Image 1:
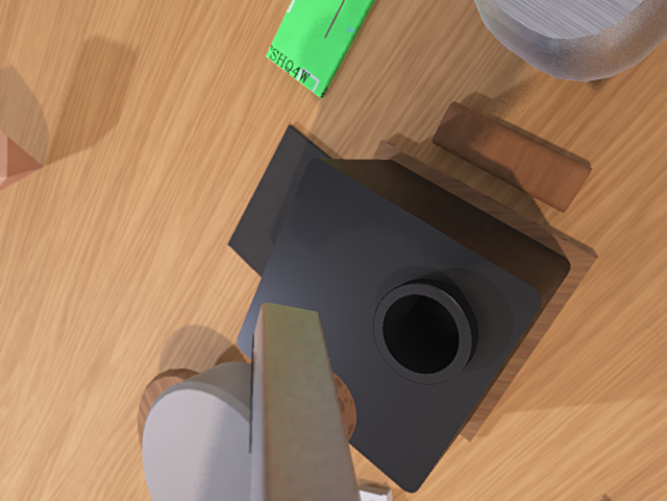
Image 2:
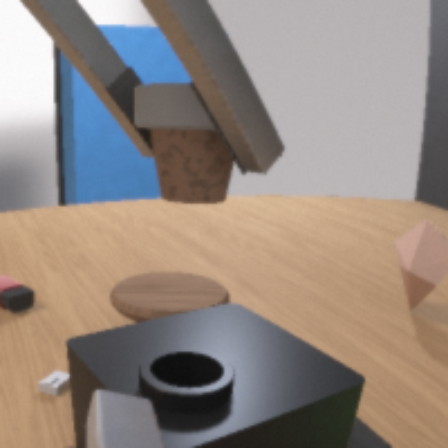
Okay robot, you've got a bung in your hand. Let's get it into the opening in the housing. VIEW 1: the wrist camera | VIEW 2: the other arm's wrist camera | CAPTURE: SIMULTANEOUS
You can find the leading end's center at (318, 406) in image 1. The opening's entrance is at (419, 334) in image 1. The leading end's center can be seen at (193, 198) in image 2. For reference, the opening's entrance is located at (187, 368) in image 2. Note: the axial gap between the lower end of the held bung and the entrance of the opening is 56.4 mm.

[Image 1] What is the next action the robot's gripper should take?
It's lined up and straight, so guide it straight in.
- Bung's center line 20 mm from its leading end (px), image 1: (258, 449)
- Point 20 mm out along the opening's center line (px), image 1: (391, 354)
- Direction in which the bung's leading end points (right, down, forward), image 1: [0.53, -0.14, 0.84]
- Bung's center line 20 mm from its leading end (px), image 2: (195, 130)
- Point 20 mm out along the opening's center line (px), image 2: (189, 313)
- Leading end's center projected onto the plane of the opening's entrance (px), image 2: (187, 368)
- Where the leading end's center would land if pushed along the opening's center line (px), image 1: (419, 334)
